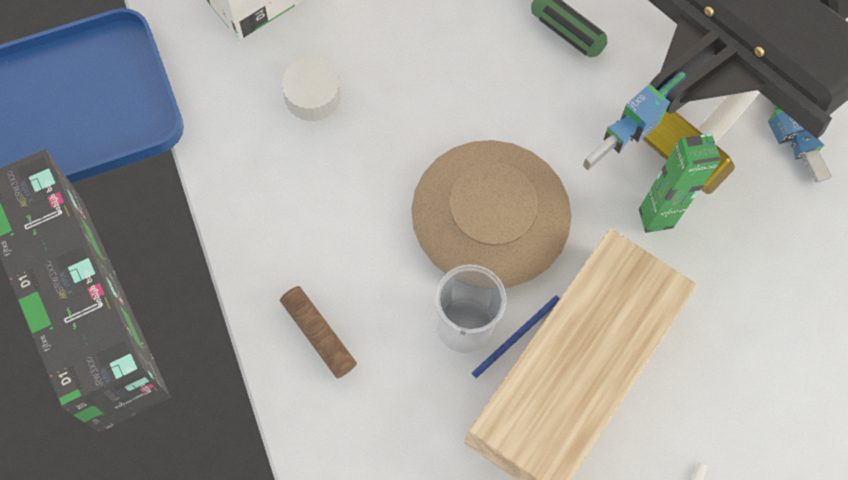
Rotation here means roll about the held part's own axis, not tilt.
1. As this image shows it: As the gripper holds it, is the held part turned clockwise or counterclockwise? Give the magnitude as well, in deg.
Clockwise, 8 deg
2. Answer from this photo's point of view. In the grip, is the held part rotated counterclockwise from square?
No
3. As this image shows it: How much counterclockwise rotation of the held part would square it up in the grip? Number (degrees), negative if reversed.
8
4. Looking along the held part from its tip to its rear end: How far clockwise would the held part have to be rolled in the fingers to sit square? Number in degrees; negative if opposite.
-8
